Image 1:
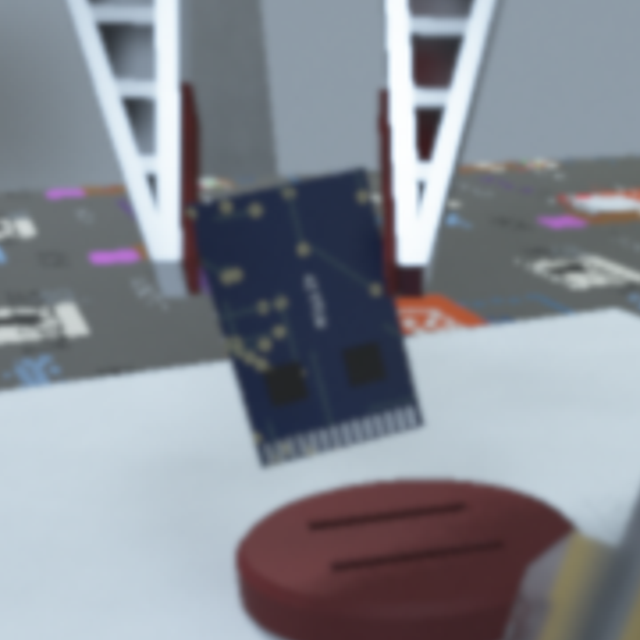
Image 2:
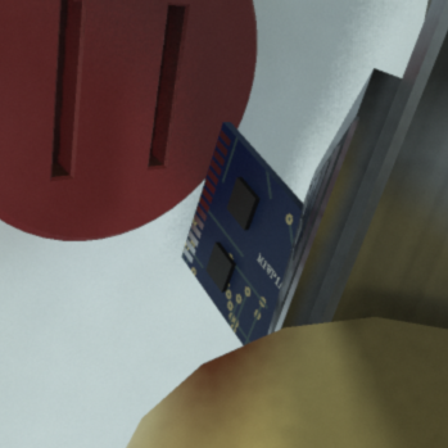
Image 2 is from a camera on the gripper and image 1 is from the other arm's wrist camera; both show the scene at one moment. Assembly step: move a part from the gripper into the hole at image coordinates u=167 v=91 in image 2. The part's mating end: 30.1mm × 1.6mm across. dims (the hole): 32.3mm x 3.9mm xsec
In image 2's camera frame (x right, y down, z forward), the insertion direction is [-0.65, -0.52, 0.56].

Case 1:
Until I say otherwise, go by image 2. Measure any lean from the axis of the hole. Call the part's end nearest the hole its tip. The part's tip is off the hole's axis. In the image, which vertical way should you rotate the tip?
Down
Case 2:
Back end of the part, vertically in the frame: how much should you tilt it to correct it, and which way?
11°, up
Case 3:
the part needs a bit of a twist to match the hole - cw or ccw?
ccw
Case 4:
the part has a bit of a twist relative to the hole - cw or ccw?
cw
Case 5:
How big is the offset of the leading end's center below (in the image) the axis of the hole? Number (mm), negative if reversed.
12
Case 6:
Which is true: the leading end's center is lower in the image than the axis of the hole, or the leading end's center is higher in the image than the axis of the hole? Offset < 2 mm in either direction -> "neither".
lower
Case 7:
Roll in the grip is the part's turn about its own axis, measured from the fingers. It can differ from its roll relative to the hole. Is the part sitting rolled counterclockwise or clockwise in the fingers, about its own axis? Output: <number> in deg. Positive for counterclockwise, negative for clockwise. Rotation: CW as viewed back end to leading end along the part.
9
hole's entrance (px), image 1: [418, 554]
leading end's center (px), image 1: [343, 446]
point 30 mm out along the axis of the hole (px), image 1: [409, 395]
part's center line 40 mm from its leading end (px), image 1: [282, 210]
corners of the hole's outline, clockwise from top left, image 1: [330, 562], [496, 539], [503, 546], [335, 570]
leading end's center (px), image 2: [204, 192]
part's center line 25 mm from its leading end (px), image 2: [270, 278]
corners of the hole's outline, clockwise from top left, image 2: [169, 5], [187, 6], [165, 166], [149, 167]
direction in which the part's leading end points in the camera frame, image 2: [-0.52, -0.66, 0.55]
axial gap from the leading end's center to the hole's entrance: 21 mm
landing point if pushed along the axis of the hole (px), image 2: [144, 147]
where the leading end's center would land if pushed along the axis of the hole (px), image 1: [352, 555]
